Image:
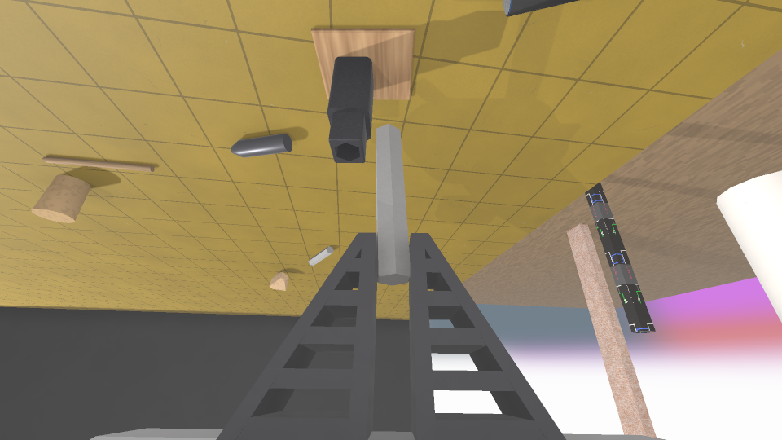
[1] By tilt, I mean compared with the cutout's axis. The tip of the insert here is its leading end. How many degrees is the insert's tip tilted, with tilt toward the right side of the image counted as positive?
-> -2.1°
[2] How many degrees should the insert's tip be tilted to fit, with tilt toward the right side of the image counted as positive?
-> 2.1°
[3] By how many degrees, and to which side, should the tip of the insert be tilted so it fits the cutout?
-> 2.1° to the right
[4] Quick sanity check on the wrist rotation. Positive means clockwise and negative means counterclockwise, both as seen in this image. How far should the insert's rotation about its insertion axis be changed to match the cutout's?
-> -5.8°
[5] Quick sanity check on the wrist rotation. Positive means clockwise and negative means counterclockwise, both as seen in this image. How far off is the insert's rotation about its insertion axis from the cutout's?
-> 5.8°
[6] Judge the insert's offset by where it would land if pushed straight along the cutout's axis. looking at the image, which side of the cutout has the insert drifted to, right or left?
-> right
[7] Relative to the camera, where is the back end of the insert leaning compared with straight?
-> Toward the camera
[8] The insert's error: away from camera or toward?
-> Toward the camera.
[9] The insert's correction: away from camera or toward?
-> Away from the camera.
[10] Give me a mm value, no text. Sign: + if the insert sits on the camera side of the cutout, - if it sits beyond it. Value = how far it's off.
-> 15.4
